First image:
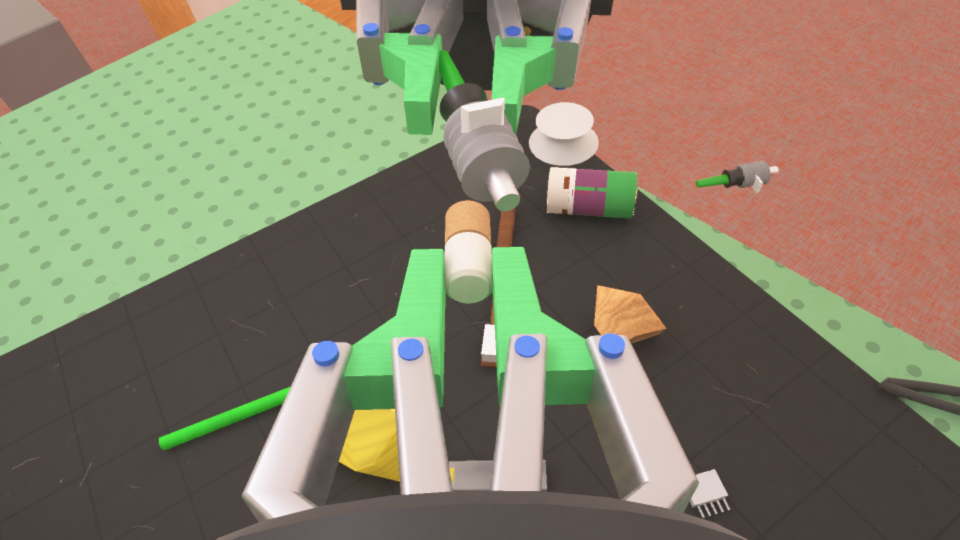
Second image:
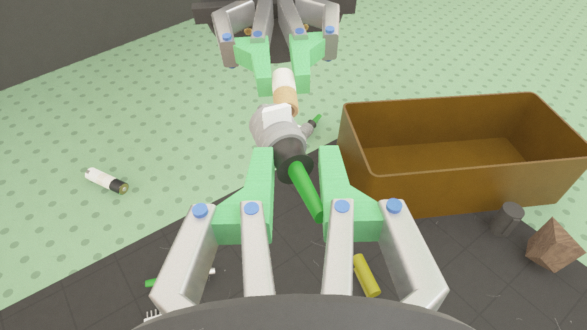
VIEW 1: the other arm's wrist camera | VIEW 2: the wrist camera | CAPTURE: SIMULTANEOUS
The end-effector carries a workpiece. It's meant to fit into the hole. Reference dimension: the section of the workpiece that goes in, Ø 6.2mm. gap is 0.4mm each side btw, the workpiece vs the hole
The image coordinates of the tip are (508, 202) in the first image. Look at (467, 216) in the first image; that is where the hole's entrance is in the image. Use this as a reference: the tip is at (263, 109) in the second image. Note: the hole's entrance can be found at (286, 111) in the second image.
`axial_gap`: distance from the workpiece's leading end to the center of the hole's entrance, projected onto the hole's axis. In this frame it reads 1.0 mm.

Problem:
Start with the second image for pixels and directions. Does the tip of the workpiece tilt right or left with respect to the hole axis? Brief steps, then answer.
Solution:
Tip at (263, 109)
50 mm back along its center line: (308, 193)
If it were straight, that would be at (269, 213)
The difference has a component of 40.4 px right
At about 3.0 px/mm, that's 40.4 / 3.0 = 13.5 mm
Its back end leans asin(13.5 / 50) = 16° that way, so its tip points left
Answer: left

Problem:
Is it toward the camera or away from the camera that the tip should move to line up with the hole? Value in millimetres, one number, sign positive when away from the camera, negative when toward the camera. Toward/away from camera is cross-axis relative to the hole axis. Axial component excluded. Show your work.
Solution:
The second image: tip at (263, 109), hole at (286, 111)
The first image: tip at (508, 202), hole at (467, 216)
Let g be the gap along the axis, d the offset away from the second image's camera, and s the offset to the right in the second image
s ≈ -9.8 mm
In the second image it looks -1.9 mm out along the axis: 0.7 g + 0.71 d + 0.03 s = -1.9
In the first image it looks 3.3 mm out along the axis: 0.64 g - 0.77 d - 0.01 s = 3.3
Solving: g = 1.0 mm, d = -3.3 mm
Answer: 3.3

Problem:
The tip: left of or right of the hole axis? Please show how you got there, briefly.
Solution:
Tip at (263, 109), hole at (286, 111)
Gap along the axis ≈ 1.0 mm
Pushed straight in, it lands at (263, 107)
Its miss has a component of 23.0 px left
Scale that way ≈ 2.35 px/mm
Offset = 23.0 / 2.35 = 9.8 mm
Answer: left

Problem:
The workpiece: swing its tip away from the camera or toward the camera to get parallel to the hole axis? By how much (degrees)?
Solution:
toward, 8 deg
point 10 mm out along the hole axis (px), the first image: (467, 191)
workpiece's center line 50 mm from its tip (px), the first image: (452, 80)
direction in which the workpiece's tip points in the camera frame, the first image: [0.29, 0.77, -0.57]
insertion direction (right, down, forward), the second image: [-0.09, -0.80, 0.60]
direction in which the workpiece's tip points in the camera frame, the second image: [-0.35, -0.65, 0.67]
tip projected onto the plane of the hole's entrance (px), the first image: (508, 205)

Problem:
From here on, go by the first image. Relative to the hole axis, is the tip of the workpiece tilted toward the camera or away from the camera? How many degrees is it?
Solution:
away, 9 deg

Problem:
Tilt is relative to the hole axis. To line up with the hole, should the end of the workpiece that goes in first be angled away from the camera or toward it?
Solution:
toward

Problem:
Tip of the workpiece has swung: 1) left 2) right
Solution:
2

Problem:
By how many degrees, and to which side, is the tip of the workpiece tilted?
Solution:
15° to the right
